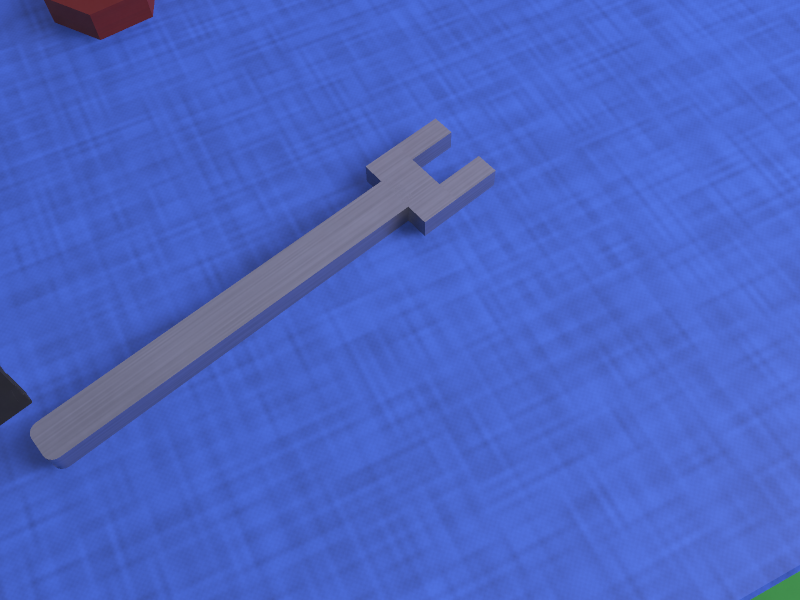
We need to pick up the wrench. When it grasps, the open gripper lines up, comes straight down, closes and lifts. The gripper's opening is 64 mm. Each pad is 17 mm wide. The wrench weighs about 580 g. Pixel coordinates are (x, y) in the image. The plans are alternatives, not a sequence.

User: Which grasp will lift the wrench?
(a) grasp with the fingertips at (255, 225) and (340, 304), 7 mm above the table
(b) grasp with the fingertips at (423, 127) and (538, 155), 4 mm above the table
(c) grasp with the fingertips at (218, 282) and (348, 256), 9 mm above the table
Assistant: (a)
